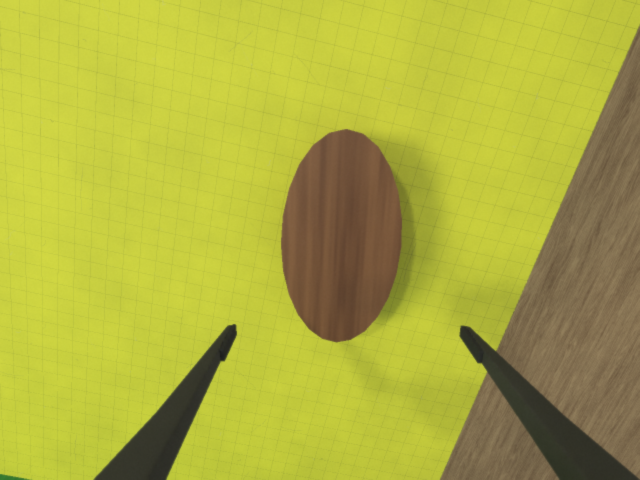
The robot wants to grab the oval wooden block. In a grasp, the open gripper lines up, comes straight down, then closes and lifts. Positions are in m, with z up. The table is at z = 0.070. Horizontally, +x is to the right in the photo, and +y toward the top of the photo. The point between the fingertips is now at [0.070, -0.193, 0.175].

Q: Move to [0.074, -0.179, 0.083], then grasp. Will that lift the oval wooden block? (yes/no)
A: yes

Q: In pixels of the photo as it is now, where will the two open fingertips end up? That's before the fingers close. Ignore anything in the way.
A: [273, 244] and [419, 244]

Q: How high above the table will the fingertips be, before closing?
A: 0.013 m

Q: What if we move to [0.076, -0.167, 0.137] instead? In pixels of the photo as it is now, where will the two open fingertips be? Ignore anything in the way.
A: [262, 251] and [451, 251]

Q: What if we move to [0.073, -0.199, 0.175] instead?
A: [244, 340] and [464, 341]

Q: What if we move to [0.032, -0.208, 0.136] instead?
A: [192, 315] and [367, 316]

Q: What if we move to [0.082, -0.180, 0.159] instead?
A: [266, 290] and [474, 291]
